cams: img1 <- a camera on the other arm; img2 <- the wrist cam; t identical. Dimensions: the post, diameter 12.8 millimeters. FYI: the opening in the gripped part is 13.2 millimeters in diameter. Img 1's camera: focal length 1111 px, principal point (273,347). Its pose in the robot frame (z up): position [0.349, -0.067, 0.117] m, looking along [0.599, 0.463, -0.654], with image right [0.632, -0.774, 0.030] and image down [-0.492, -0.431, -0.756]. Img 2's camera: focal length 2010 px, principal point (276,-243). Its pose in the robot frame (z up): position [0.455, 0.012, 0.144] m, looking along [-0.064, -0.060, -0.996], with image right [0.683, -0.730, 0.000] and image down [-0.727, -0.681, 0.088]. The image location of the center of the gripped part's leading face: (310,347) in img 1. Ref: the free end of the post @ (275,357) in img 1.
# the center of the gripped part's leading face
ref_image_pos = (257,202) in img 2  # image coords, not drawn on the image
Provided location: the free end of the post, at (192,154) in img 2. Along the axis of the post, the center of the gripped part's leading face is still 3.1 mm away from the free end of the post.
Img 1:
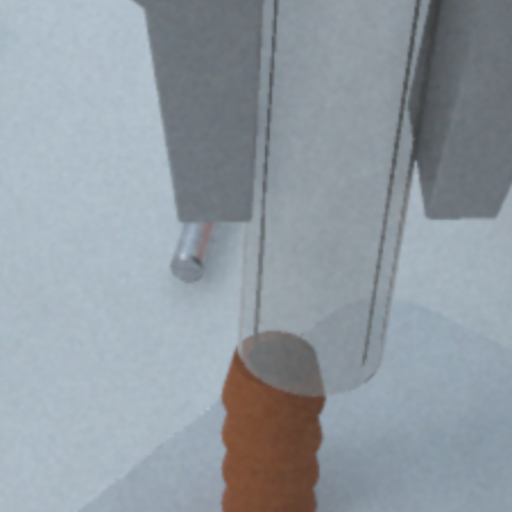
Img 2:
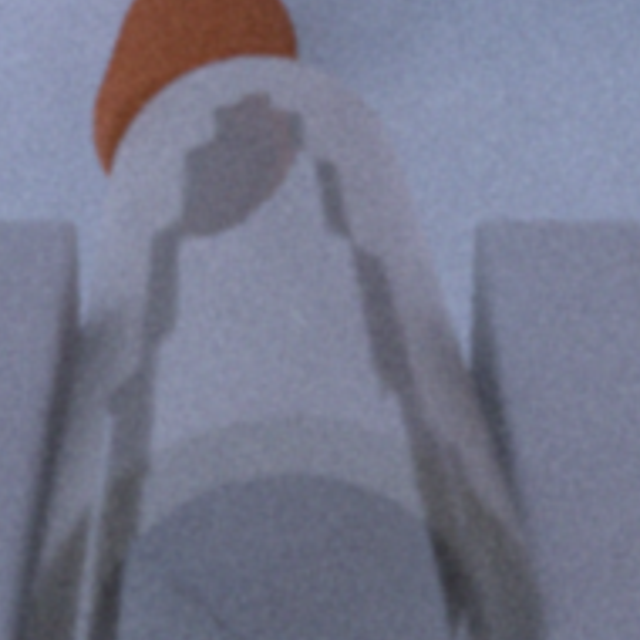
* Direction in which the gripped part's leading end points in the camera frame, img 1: [-0.06, 0.76, 0.65]
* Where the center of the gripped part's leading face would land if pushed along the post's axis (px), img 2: (258,186)
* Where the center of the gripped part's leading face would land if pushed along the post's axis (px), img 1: (308,367)
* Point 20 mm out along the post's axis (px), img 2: (174,273)

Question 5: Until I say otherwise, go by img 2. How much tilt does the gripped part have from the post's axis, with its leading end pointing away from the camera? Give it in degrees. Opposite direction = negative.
0

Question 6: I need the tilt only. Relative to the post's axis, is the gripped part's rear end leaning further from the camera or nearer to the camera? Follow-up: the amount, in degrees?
0°
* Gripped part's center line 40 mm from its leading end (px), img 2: (279,539)

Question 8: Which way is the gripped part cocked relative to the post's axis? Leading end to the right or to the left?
Left

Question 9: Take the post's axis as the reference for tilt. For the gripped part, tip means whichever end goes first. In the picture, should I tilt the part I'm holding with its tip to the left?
No
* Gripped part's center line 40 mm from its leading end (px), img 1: (345,17)

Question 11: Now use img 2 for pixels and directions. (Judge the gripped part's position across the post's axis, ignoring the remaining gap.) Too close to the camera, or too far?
Too far.

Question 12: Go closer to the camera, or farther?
Closer.
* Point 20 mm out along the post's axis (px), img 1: (281,216)
